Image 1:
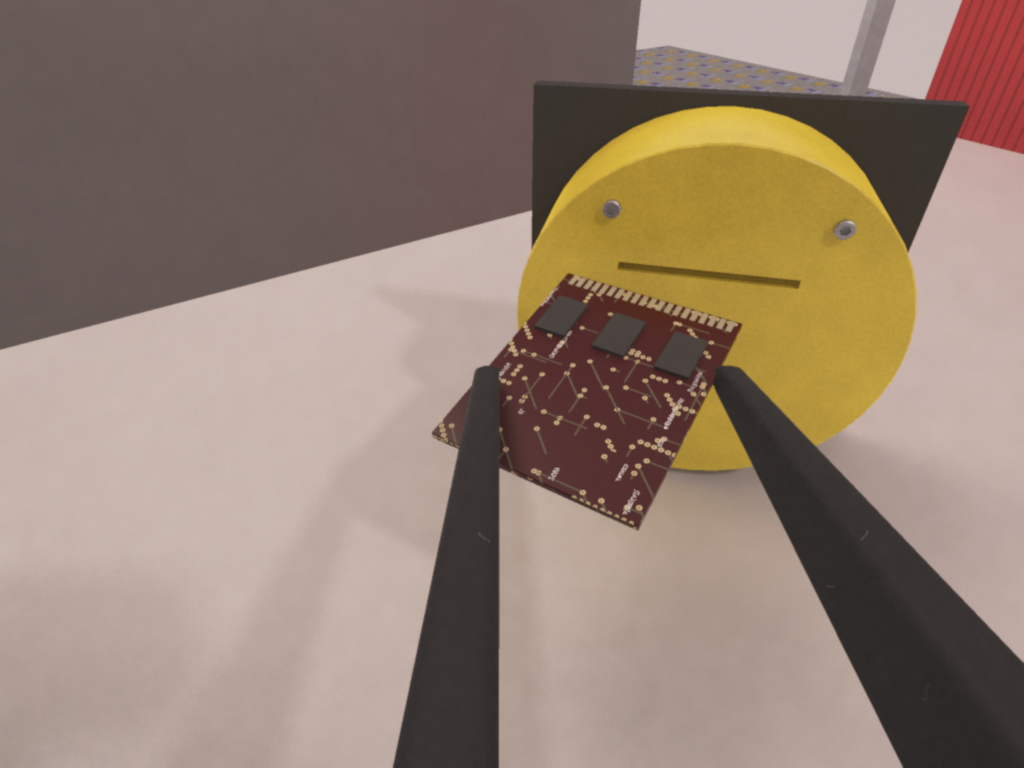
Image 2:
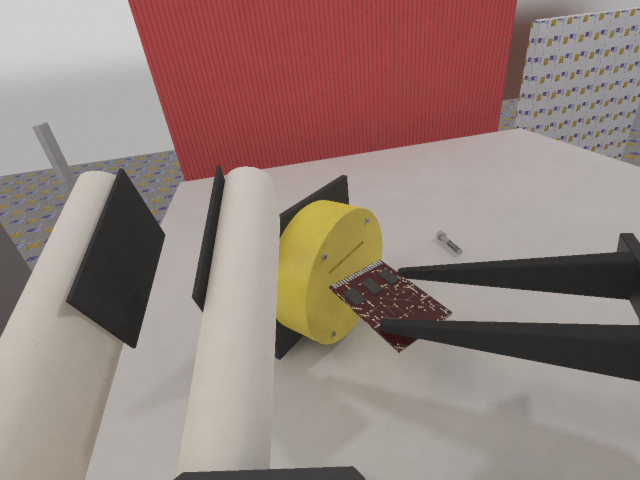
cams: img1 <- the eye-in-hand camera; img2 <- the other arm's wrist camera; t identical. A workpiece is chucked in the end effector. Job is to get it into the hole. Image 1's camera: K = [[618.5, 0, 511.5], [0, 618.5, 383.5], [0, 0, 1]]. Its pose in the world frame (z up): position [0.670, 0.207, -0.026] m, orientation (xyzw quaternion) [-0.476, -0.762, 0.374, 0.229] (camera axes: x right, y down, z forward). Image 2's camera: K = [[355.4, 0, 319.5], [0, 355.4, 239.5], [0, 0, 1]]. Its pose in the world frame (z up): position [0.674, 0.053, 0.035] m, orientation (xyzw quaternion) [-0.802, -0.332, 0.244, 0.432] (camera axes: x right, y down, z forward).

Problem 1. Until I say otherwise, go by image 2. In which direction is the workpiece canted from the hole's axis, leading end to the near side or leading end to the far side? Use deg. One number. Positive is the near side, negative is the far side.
-8
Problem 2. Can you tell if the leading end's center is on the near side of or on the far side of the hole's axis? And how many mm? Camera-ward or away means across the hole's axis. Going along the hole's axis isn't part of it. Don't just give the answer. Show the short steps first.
Image 2: leading end at x=355, y=273, hole at x=347, y=256
Image 1: leading end at x=650, y=299, hole at x=706, y=275
Let g be the gap along the axis, d the offset away from image 2's camera, and s the offset downward in image 2
s ≈ 8.4 mm
In image 2 it looks 7.9 mm out along the axis: 0.88 g + 0.48 d - 0.01 s = 7.9
In image 1 it looks -12.4 mm across the axis (right is positive): 0.64 d - 0.77 s = -12.4
Solving: g = 14.1 mm, d = -9.3 mm
Final answer: 9.3 mm to the near side
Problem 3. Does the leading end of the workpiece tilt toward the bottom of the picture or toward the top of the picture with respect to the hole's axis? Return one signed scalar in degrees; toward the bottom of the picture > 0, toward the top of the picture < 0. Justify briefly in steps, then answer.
Leading end at x=355, y=273
30 mm back along its center line: x=389, y=301
If it were straight, that would be at x=399, y=287
The difference has a component of 15.8 px toward the bottom of the picture
At about 1.73 px/mm, that's 15.8 / 1.73 = 9.1 mm
Its rear end leans asin(9.1 / 30) = 18° that way, so its leading end points toward the top of the picture
Final answer: -18
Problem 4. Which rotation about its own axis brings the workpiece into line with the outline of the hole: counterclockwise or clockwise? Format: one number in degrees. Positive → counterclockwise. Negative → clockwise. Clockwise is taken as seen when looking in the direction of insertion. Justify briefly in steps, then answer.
Across its leading end, its midline runs from x=329, y=287 to x=379, y=260
Matched to the hole, that would run from x=329, y=287 to x=379, y=260
So it's rolled about 0°
Final answer: 0
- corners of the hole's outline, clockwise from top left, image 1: x=618, y=261, x=801, y=280, x=798, y=289, x=617, y=269
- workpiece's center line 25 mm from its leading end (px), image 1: x=604, y=366
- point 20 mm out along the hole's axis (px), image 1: x=706, y=317
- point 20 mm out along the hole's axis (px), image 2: x=373, y=264
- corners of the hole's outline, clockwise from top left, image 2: x=328, y=272, x=363, y=240, x=363, y=243, x=328, y=275
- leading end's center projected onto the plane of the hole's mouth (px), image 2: x=336, y=266
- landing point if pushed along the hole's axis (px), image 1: x=654, y=271
